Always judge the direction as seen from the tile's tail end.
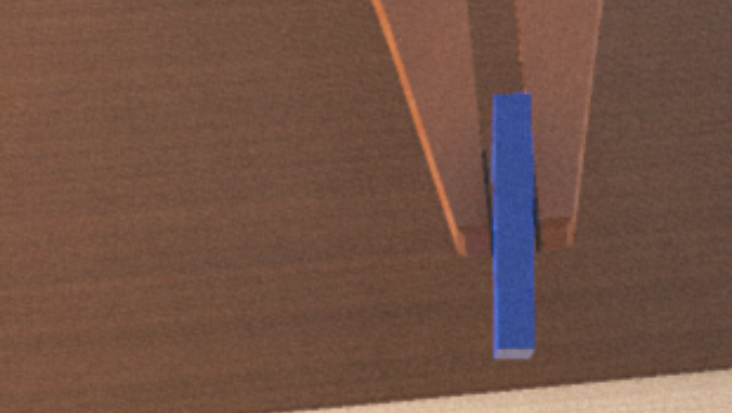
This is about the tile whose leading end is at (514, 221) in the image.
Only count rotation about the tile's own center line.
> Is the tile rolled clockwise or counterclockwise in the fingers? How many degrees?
5 degrees counterclockwise

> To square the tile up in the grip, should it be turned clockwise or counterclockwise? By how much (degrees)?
5 degrees clockwise
